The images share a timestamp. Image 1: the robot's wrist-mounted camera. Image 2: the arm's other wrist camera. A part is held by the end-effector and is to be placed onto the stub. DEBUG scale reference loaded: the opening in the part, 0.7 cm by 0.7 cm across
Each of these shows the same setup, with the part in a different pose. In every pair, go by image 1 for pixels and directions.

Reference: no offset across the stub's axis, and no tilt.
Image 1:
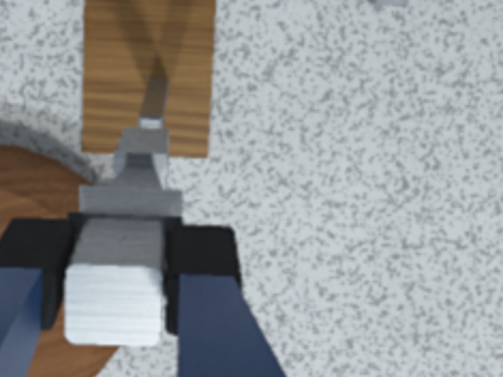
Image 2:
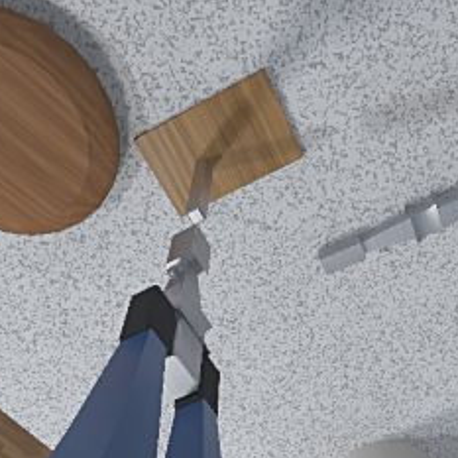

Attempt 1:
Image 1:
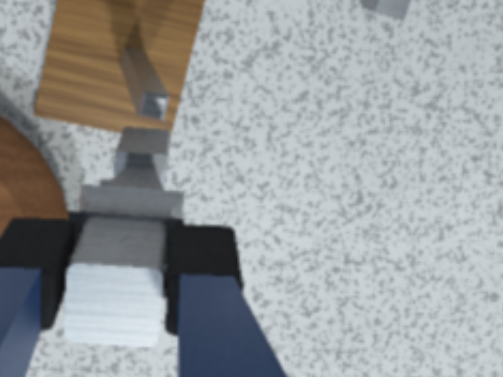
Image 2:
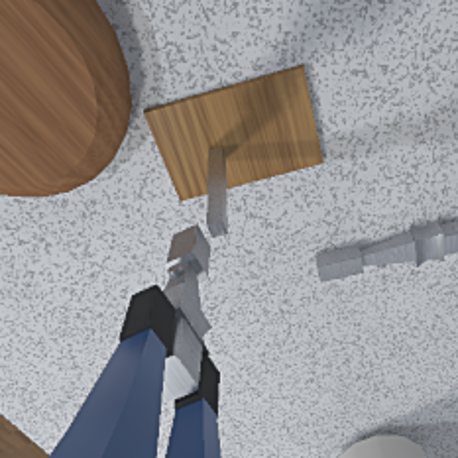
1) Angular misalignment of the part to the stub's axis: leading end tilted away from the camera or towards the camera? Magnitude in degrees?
Away, 5 degrees
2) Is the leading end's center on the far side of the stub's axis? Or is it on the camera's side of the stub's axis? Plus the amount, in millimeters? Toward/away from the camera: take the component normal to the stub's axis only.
Far side, 8.7 mm
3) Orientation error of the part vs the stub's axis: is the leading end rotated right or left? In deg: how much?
Right, 7 degrees
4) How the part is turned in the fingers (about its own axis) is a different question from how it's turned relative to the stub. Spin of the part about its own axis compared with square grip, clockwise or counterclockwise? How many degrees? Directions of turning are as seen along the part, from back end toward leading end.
Clockwise, 2 degrees
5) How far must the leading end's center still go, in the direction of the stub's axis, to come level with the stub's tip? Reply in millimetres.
2.8 mm

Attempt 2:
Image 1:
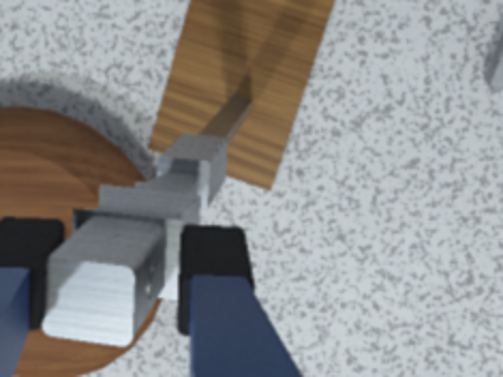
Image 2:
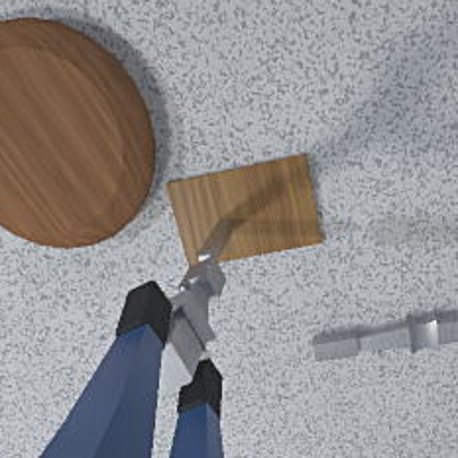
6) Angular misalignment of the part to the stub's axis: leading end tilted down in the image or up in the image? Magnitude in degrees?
Down, 1 degree
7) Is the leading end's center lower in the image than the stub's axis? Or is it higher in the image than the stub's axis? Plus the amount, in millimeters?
Higher, 2.3 mm
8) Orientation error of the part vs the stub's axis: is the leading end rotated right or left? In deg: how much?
0 degrees
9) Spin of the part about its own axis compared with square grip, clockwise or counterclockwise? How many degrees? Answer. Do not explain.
0 degrees
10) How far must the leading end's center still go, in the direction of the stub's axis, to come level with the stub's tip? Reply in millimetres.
12.9 mm
